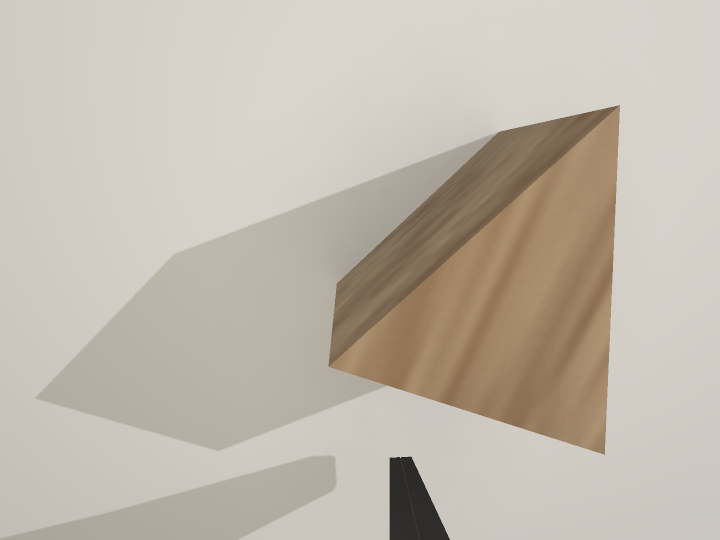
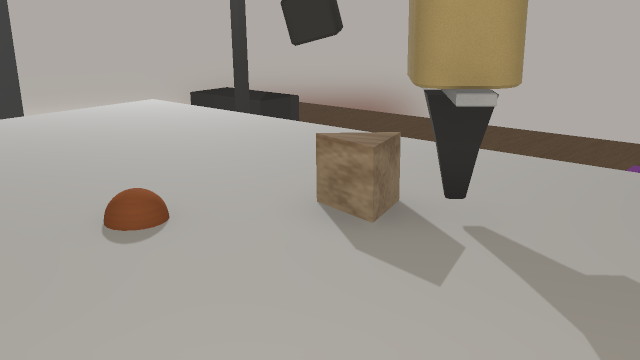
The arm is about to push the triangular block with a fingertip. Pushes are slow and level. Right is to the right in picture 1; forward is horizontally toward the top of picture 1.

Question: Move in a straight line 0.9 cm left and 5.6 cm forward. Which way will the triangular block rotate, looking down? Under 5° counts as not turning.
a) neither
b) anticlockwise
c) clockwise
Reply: c

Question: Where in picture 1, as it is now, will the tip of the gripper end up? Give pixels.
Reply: (362, 252)
